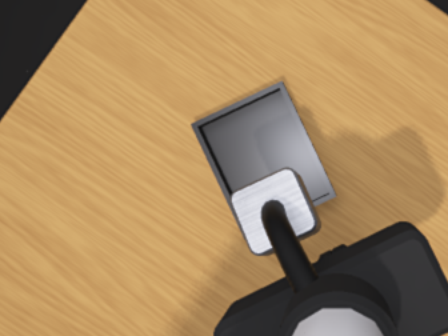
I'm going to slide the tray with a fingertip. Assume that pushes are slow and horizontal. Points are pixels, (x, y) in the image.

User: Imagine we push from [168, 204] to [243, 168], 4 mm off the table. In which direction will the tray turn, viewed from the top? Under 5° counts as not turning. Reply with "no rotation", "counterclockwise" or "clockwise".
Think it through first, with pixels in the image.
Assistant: In the image, it goes mostly right.
The center of mass is at [265, 159].
The push's line passes through the center of mass.
Pushing right, through the center of mass, slides it with almost no turn.
Answer: no rotation
